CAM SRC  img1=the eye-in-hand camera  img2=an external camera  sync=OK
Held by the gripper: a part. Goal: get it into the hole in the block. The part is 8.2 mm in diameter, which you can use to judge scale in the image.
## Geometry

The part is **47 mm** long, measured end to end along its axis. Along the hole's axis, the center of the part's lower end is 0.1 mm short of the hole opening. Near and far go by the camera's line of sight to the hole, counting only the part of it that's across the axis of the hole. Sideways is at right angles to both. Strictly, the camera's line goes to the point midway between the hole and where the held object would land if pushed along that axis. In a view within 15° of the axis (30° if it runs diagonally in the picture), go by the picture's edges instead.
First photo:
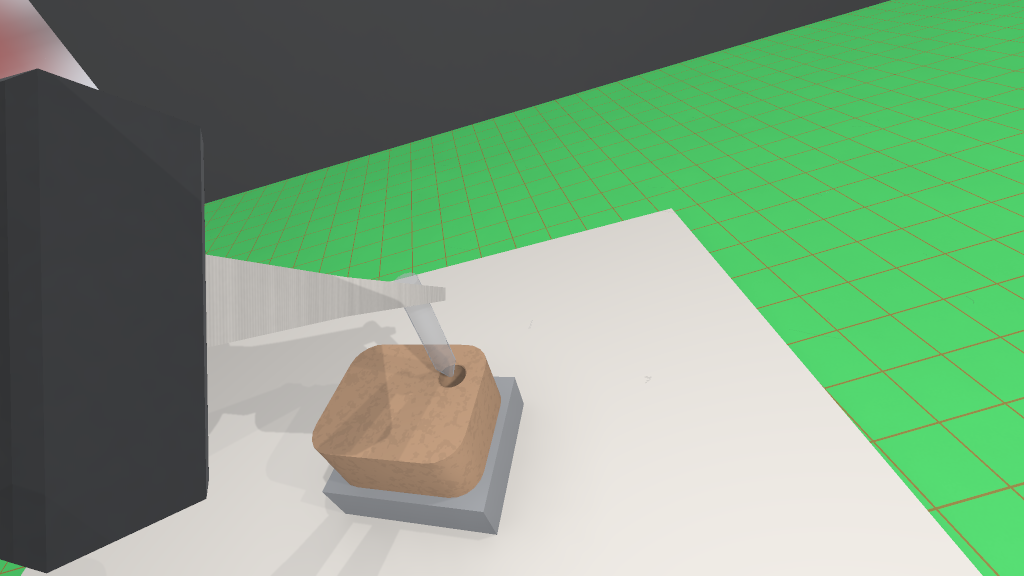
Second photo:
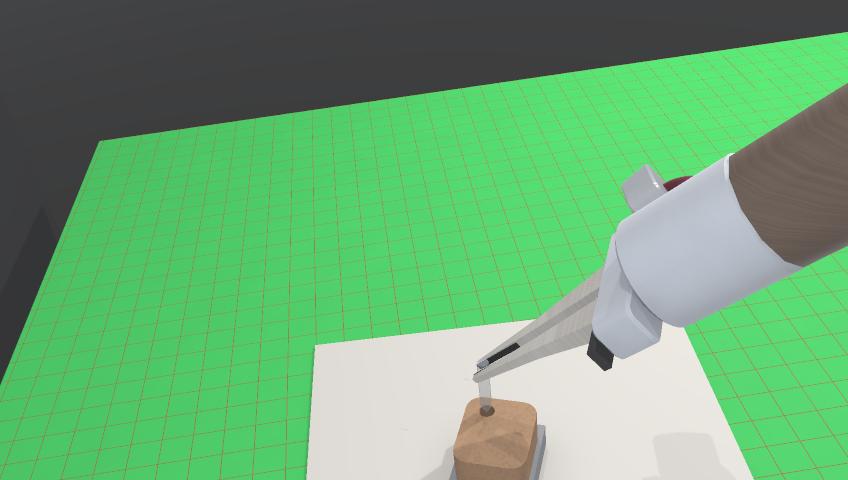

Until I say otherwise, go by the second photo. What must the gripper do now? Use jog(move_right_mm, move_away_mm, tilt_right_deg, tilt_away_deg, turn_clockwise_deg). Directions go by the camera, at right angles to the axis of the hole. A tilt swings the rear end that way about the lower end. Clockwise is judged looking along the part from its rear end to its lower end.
jog(0.1, 0.3, 0, 0, 0)
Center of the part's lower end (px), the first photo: [450, 374]
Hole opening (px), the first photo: [451, 375]
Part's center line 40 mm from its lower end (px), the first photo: [413, 298]
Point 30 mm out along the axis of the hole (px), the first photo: [425, 320]
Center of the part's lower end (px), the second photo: [486, 410]
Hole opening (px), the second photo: [486, 410]
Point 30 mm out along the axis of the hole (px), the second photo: [484, 380]
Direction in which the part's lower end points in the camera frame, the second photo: [0.10, 0.81, 0.58]
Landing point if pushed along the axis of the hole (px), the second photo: [486, 411]
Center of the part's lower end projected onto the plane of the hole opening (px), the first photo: [451, 375]
